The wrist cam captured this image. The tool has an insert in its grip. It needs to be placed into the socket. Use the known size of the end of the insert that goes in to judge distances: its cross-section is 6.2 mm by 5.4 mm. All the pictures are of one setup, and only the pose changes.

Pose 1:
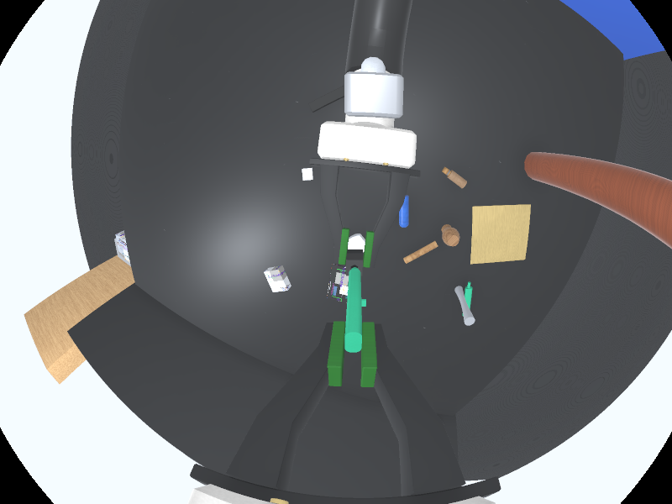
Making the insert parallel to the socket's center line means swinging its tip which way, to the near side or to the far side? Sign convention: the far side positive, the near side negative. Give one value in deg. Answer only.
0

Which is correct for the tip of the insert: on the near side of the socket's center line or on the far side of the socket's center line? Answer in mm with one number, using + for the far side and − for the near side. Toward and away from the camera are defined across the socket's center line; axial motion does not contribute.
-4

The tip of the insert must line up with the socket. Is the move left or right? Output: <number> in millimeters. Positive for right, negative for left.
0

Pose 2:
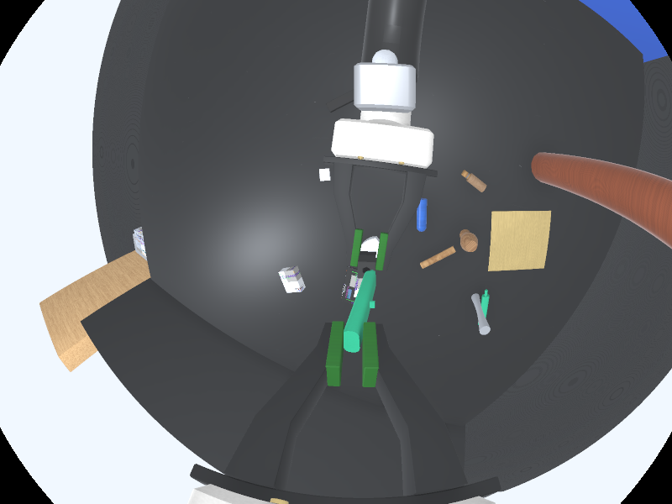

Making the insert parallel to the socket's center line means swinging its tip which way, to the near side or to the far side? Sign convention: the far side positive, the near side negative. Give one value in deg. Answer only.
0

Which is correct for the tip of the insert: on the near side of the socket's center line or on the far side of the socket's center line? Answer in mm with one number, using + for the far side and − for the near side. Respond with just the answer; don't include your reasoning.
-1

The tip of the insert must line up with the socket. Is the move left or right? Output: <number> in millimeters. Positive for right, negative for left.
-5
